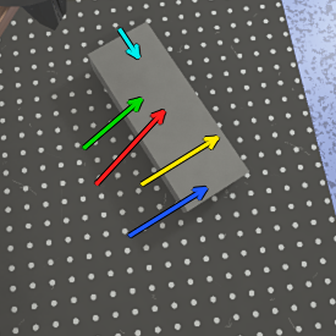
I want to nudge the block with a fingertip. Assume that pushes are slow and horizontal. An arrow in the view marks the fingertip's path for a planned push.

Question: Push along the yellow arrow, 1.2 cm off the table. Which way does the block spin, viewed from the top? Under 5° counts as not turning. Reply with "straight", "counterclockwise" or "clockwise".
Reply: counterclockwise
